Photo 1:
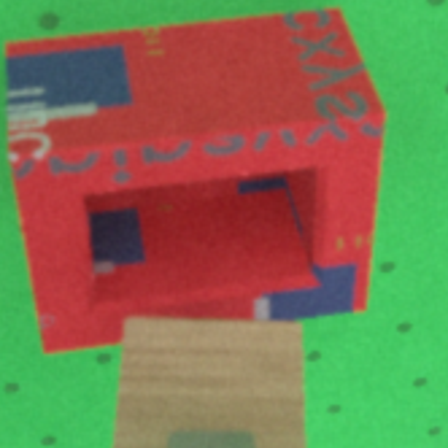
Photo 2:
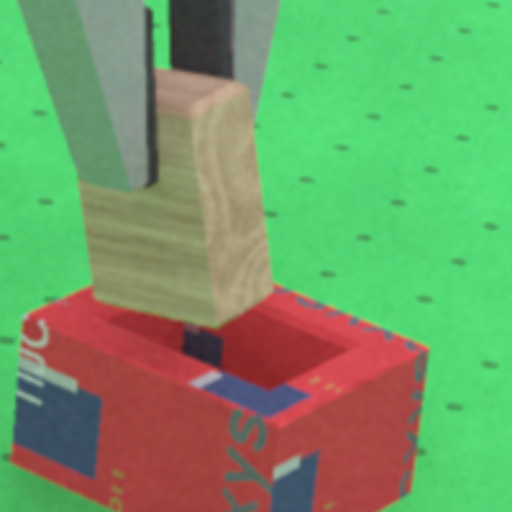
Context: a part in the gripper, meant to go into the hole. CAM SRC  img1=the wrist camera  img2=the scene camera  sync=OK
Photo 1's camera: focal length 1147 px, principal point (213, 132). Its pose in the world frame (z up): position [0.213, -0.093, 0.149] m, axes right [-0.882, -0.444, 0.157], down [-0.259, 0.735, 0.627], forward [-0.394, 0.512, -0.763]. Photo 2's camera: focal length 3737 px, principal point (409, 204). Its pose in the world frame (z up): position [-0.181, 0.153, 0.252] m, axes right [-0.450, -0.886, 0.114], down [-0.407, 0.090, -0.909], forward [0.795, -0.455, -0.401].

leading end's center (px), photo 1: (213, 341)
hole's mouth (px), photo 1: (205, 243)
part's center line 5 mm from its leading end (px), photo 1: (212, 383)
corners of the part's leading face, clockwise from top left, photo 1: (135, 316), (292, 321), (287, 365), (138, 361)
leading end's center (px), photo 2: (184, 302)
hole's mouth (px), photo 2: (227, 329)
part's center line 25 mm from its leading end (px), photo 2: (157, 95)
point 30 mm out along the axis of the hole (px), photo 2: (252, 88)
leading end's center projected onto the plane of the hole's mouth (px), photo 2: (179, 351)
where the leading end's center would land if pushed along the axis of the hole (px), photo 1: (204, 298)

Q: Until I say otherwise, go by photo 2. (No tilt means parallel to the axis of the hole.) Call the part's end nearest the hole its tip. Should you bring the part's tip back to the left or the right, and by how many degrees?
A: The left, 12°

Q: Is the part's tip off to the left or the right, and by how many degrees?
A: The right, 12°

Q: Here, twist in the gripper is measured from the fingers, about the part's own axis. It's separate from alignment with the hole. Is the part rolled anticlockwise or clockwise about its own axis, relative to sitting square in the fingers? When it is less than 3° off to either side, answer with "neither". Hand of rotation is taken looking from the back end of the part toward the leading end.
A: neither

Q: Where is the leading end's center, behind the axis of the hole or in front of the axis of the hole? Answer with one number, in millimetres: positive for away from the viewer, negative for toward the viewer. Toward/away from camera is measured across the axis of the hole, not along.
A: -6.8

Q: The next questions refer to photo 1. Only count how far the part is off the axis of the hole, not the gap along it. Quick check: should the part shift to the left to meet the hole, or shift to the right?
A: It should shift to the right.

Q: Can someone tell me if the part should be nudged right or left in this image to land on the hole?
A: It should be nudged right.
